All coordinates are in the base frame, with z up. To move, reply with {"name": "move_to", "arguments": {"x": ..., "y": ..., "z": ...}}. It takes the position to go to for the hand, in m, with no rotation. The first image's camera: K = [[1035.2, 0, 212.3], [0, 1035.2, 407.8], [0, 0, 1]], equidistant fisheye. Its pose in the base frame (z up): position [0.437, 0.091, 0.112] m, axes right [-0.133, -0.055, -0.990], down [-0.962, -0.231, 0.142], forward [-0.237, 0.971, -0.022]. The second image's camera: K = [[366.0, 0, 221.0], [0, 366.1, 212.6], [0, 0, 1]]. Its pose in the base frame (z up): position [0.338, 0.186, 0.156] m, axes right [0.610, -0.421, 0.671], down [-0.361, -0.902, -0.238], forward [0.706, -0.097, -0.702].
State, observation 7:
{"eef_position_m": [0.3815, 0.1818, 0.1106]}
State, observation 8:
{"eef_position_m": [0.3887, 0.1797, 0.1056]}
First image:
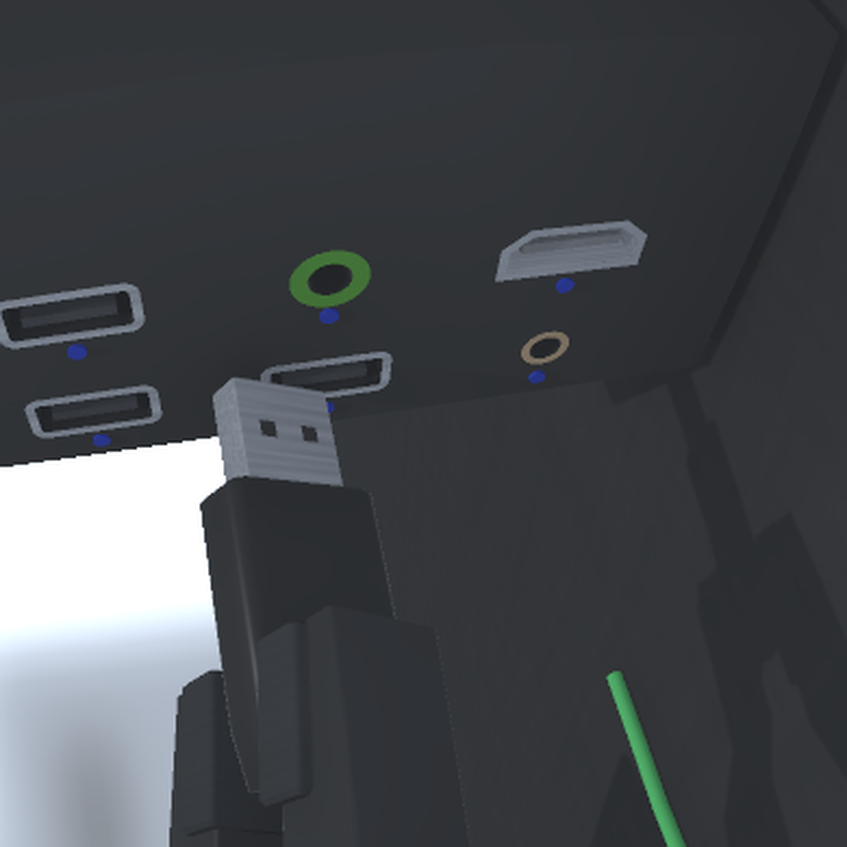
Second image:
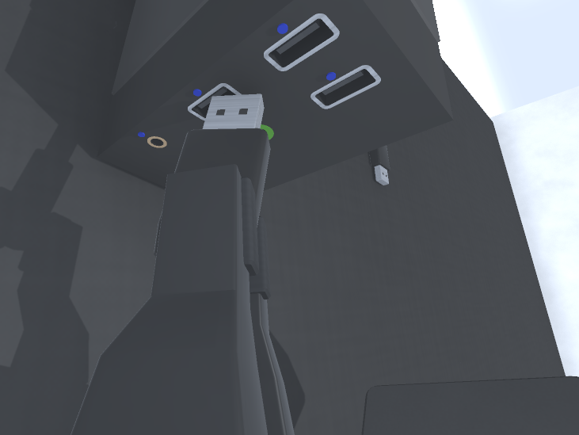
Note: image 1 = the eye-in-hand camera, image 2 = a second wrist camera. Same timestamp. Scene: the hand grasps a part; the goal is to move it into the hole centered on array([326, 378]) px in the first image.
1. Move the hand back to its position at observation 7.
{"name": "move_to", "arguments": {"x": 0.3815, "y": 0.1818, "z": 0.1106}}

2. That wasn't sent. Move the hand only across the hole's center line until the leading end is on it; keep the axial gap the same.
{"name": "move_to", "arguments": {"x": 0.3872, "y": 0.1810, "z": 0.0988}}
